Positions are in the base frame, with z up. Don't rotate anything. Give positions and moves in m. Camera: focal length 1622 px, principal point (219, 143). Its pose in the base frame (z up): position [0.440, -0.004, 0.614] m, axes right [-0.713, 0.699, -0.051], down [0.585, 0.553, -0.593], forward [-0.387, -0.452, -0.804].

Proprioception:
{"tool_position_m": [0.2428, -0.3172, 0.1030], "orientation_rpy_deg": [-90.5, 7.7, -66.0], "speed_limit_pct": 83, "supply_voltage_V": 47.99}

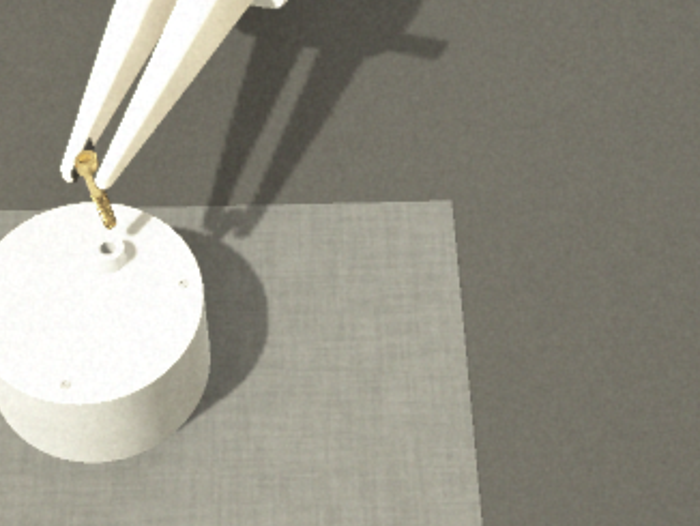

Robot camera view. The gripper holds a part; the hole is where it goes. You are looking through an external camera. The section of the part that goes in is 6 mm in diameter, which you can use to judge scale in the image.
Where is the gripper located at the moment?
[0.2428, -0.3172, 0.1030]
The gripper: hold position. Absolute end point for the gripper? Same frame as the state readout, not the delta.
[0.2428, -0.3172, 0.1030]
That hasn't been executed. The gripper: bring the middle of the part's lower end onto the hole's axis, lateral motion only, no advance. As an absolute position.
[0.2494, -0.3124, 0.1030]
